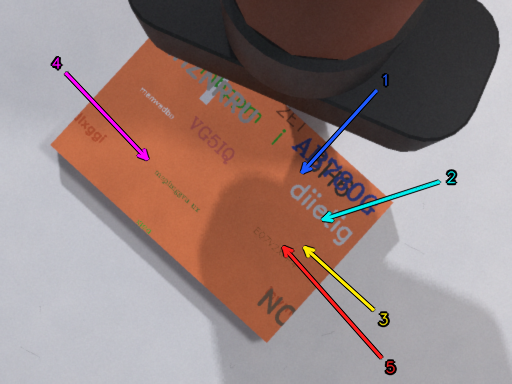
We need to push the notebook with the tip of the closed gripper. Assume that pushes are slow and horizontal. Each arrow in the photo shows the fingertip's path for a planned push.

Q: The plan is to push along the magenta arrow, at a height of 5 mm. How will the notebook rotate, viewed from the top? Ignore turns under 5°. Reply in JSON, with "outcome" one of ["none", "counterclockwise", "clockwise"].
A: {"outcome": "counterclockwise"}
